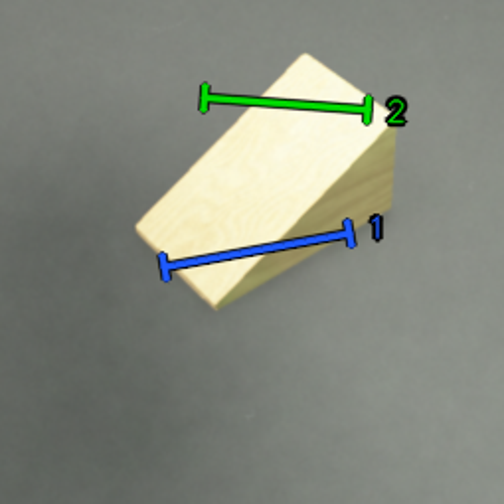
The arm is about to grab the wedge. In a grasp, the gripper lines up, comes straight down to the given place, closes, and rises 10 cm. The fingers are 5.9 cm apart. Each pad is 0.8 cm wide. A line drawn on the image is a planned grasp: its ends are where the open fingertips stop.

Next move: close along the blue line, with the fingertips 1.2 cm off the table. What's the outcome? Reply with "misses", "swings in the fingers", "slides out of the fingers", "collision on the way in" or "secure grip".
slides out of the fingers
